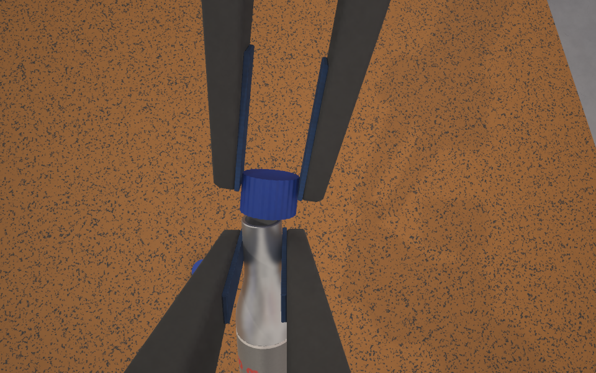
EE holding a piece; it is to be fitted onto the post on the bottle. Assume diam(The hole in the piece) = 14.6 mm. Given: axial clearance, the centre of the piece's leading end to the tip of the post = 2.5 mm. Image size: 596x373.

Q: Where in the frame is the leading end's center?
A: [268, 211]
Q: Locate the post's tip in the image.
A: [261, 218]
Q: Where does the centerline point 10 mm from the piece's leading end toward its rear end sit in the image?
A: [270, 181]
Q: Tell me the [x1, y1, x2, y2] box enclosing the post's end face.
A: [241, 209, 281, 227]
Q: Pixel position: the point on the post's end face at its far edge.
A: [261, 209]
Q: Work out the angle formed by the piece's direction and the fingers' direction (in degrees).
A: 21°
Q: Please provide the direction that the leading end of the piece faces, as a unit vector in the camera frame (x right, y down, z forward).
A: [-0.10, 0.97, 0.21]
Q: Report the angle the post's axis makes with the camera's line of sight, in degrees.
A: 64°
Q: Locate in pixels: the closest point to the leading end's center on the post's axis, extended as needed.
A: [261, 211]
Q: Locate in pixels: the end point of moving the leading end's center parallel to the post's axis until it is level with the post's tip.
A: [268, 218]
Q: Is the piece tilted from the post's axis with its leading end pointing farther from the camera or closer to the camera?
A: Closer
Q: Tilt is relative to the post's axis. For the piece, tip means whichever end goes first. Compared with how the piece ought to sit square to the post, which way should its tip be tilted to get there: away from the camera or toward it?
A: Away from the camera
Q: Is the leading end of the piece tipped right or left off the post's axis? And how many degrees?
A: Left, 6°
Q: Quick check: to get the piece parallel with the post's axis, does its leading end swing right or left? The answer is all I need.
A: Right
